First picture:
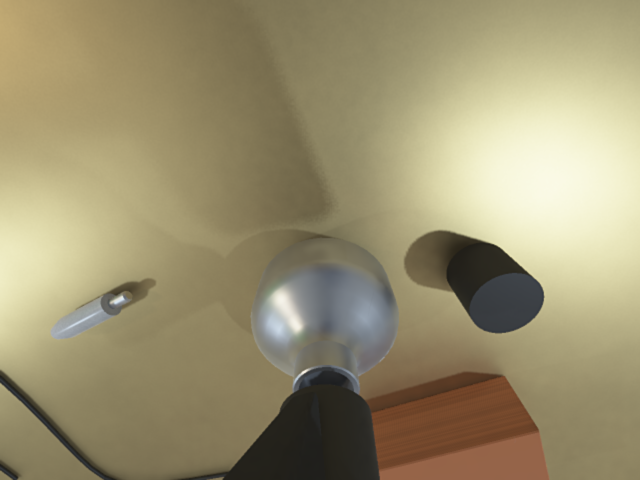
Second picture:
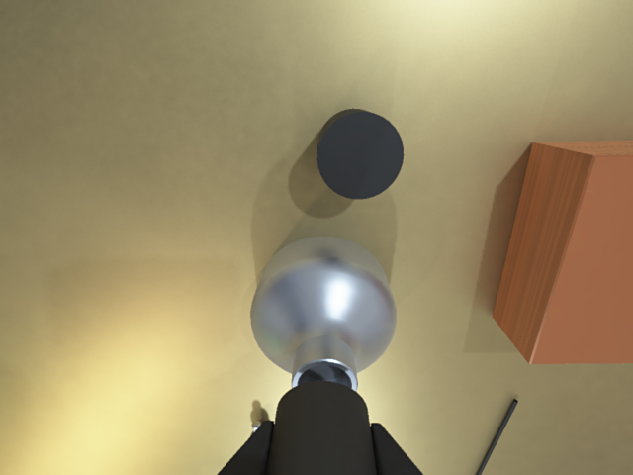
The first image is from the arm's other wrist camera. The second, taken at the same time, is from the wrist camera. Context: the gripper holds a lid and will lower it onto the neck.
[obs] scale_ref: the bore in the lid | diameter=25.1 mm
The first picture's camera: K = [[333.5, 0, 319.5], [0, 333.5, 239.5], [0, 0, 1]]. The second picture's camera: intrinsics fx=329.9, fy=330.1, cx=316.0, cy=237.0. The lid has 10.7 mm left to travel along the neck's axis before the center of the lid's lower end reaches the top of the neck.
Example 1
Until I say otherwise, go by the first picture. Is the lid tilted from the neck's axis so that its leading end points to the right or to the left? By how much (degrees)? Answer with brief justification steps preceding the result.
Leading end at [325, 417]
10 mm back along its center line: [324, 448]
If it were straight, that would be at [325, 448]
The difference has a component of 0.8 px to the left
At about 3.47 px/mm, that's 0.8 / 3.47 = 0.2 mm
Its back end leans asin(0.2 / 10) = 1° that way, so its leading end points to the right
Answer: Right, 1°

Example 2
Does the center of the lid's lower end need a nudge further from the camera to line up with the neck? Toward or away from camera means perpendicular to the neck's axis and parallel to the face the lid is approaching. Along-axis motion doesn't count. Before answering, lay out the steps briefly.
The first picture: leading end at [325, 417], neck at [326, 391]
The second picture: leading end at [322, 413], neck at [324, 386]
Let g be the gap along the axis, d the offset away from the first picture's camera, and s the offset to the right in the first picture
s ≈ -0.5 mm
In the first picture it looks 7.5 mm out along the axis: 0.76 g + 0.65 d = 7.5
In the second picture it looks -0.9 mm across the axis (right is positive): 0.93 d + 0.37 s = -0.9
Solving: g = 10.5 mm, d = -0.8 mm
Answer: Yes
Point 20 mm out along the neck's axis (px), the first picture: [327, 448]
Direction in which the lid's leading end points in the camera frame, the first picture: [0.02, -0.41, 0.91]
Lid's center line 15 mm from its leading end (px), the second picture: [321, 461]
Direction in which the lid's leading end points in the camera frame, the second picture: [0.02, -0.41, 0.91]
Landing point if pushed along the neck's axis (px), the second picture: [321, 386]
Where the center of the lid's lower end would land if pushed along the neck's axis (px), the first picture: [324, 389]
